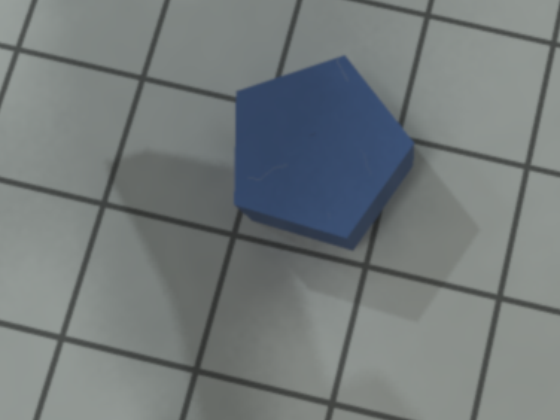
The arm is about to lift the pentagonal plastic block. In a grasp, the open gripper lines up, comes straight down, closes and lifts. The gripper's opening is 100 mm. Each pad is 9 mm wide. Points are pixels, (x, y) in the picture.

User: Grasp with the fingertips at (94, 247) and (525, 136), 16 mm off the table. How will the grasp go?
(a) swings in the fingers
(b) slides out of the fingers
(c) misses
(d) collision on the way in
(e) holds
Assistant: e
